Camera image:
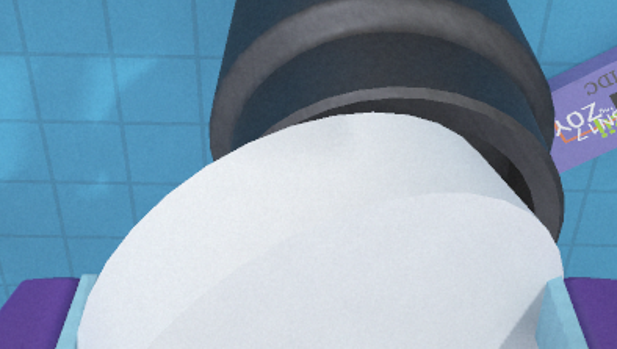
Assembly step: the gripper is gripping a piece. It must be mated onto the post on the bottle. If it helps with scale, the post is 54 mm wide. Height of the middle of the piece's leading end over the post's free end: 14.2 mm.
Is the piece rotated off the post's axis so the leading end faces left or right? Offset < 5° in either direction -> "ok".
Left

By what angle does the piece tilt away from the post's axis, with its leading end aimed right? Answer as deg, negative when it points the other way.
-22

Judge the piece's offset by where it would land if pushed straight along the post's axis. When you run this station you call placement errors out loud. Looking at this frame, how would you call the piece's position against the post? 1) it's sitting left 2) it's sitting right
1

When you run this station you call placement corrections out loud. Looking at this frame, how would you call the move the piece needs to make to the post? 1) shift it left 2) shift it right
2

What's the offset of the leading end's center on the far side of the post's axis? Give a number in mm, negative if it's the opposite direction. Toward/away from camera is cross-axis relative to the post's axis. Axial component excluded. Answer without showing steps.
-4.4

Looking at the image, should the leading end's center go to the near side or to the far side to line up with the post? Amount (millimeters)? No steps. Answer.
Far side, 4.4 mm
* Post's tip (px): [391, 231]
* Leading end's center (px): [310, 295]
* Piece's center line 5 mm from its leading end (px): [324, 326]
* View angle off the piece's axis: 55°
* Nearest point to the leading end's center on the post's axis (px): [401, 313]
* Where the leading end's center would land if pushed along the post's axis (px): [311, 214]
